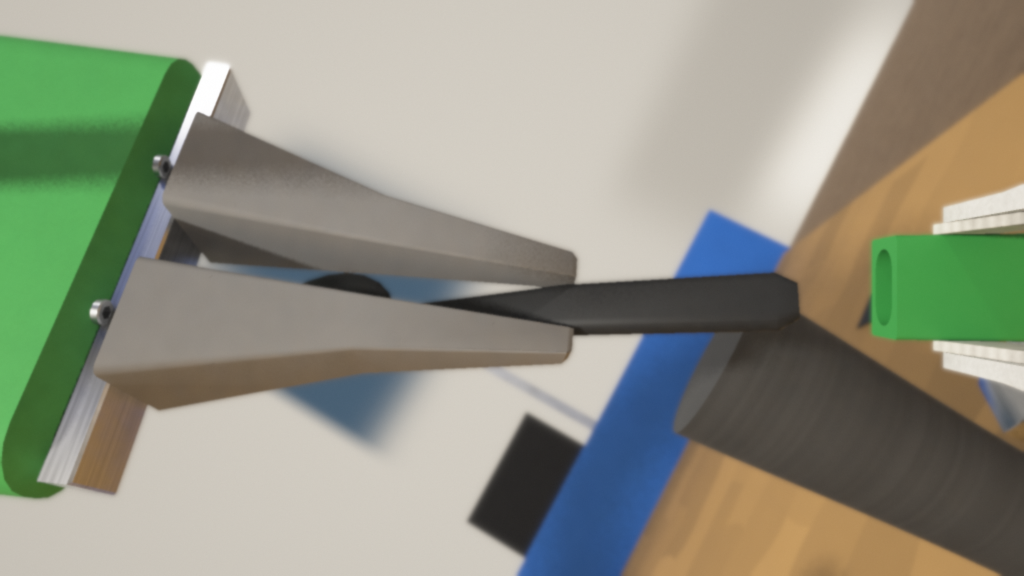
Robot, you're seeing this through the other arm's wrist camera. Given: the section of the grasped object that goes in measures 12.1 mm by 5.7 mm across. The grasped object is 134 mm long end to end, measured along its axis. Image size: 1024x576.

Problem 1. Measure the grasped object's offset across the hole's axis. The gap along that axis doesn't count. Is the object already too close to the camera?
Yes

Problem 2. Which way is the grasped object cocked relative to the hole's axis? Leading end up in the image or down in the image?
Up

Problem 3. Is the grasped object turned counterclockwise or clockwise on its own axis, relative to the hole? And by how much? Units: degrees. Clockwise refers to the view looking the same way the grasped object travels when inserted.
25.9° counterclockwise

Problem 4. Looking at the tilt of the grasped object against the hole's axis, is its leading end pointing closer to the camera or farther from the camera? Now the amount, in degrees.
11.6° closer

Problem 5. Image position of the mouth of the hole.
[883, 287]

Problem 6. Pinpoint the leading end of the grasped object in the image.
[798, 300]

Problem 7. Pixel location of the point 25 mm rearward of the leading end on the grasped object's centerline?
[666, 305]

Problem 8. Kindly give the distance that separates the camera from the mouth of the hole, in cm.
13.8 cm

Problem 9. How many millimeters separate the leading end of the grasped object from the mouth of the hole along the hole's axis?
15.5 mm

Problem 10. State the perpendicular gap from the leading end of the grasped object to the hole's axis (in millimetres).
3.3
